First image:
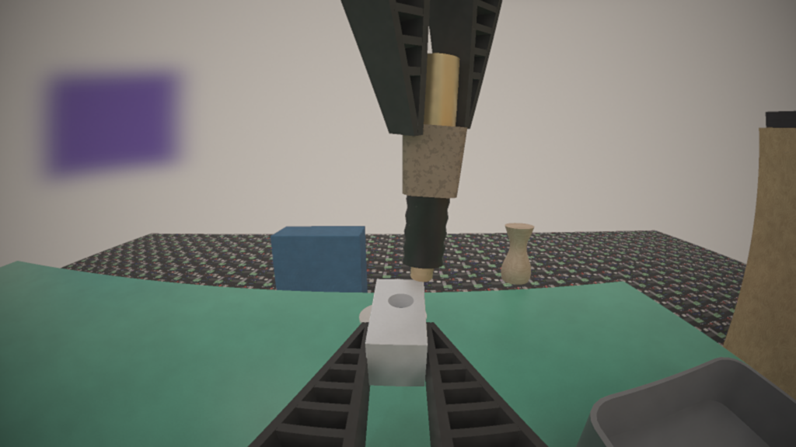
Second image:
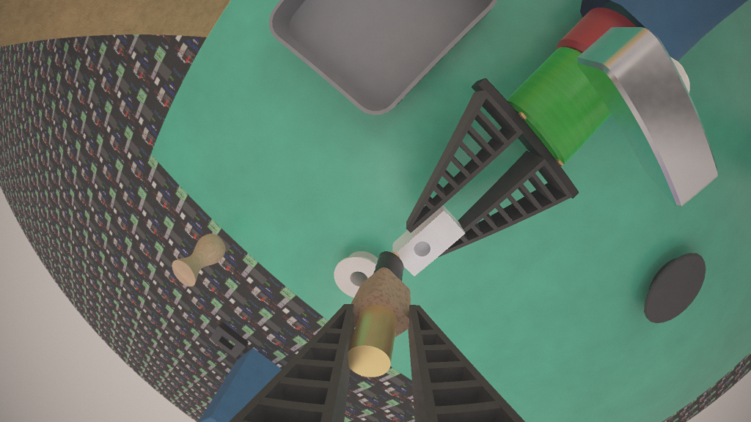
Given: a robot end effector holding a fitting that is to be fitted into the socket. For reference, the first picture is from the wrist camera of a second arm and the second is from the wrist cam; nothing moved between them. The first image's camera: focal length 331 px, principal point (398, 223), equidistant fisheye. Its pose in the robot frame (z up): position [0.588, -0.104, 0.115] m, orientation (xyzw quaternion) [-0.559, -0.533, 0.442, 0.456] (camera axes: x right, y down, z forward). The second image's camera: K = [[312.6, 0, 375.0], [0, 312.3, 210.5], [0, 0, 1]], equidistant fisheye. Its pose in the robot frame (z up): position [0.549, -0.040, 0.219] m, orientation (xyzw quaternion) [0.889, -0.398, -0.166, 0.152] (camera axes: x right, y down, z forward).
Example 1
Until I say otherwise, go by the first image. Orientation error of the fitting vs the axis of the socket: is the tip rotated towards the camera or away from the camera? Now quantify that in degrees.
towards, 3°
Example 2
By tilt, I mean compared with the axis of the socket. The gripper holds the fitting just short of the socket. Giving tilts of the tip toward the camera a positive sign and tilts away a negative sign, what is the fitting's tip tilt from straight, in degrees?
+3°
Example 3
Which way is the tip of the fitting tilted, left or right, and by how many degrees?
Left, 3 degrees
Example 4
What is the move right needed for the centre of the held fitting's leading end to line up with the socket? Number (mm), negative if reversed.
-7.7
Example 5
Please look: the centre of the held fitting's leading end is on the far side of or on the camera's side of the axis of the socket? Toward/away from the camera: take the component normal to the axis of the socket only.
far side
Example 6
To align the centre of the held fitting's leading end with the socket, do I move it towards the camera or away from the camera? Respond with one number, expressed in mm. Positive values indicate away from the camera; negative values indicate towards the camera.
-16.3
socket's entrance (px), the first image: (400, 300)
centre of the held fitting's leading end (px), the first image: (421, 277)
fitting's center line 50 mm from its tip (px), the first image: (431, 152)
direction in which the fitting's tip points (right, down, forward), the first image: [-0.05, 0.95, 0.30]
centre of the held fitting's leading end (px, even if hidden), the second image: (392, 258)
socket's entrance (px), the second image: (422, 249)
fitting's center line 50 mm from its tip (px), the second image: (381, 306)
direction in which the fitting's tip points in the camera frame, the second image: [0.15, -0.29, 0.95]
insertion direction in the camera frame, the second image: [0.07, -0.29, 0.95]
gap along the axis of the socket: 0.7 mm
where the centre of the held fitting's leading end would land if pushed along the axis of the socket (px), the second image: (392, 257)
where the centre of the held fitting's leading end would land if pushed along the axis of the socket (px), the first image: (421, 278)
